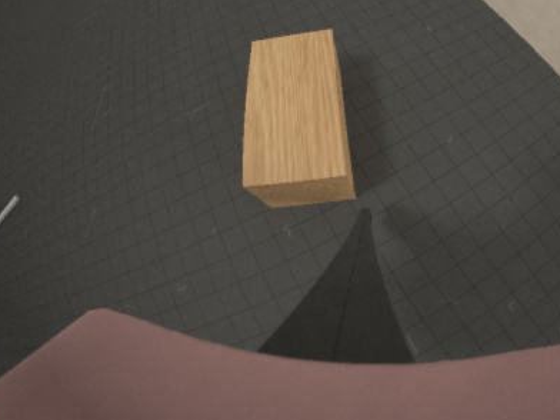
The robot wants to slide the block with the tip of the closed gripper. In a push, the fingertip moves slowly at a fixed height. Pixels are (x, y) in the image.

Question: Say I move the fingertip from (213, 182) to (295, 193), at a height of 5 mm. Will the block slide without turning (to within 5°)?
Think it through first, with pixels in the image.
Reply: In the image, it goes mostly right.
The center of mass is at (299, 118). Projected to the push's height, it's at (305, 130).
The push's line passes below the center of mass.
Pushing right, below the center of mass, turns it counterclockwise.
Answer: No
